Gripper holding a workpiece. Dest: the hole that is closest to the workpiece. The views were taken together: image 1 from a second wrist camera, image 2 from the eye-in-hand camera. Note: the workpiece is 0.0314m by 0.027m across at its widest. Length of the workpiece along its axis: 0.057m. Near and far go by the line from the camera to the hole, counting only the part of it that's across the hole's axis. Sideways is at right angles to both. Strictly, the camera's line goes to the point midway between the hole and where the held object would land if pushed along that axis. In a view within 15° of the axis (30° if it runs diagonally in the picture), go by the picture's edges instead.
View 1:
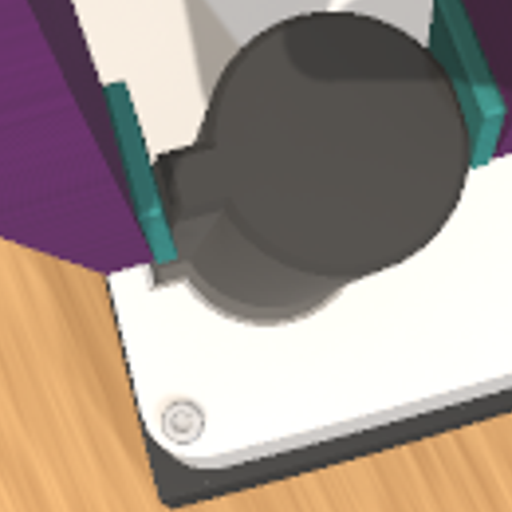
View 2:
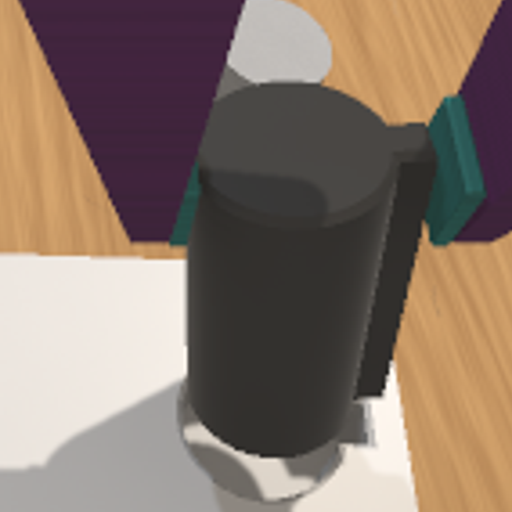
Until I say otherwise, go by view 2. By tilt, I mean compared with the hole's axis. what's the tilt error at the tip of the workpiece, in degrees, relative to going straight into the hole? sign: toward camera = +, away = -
+6.4°
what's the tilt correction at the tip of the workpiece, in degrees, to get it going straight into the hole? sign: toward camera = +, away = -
-6.4°
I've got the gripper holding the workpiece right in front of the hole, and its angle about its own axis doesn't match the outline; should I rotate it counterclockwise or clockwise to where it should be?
Rotate it 2.2° clockwise.
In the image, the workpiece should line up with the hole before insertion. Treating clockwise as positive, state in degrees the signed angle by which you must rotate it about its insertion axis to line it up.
+2.2°
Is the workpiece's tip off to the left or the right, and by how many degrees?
The right, 10.3°
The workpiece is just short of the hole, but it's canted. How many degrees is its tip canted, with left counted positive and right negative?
-10.3°
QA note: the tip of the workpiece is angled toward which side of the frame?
Right
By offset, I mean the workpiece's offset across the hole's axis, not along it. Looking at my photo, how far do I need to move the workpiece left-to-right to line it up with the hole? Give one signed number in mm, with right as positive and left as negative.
+1.0 mm
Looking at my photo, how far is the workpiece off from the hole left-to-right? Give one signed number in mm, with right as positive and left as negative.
-1.0 mm
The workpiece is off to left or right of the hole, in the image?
Left
